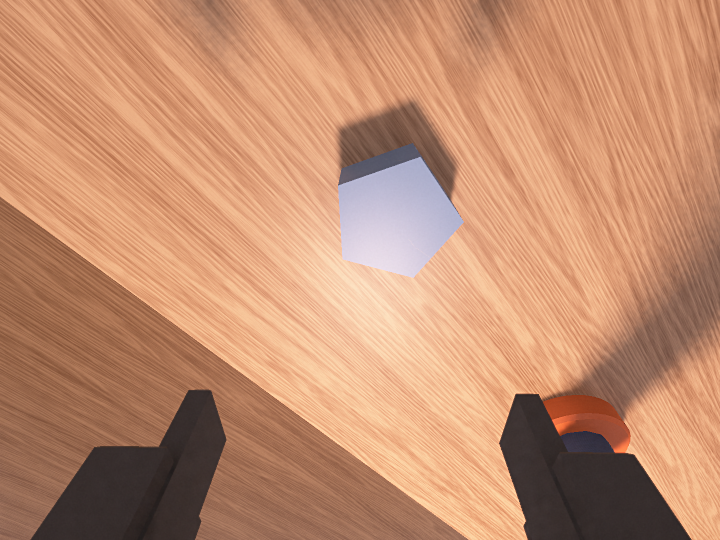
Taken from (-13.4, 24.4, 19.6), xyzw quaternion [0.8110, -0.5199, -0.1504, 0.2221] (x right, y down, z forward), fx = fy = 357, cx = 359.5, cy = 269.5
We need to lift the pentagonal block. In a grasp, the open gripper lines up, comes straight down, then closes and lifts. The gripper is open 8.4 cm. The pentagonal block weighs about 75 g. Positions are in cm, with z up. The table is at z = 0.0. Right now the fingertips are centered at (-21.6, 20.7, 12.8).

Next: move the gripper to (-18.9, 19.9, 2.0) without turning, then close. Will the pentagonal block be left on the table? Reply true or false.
false
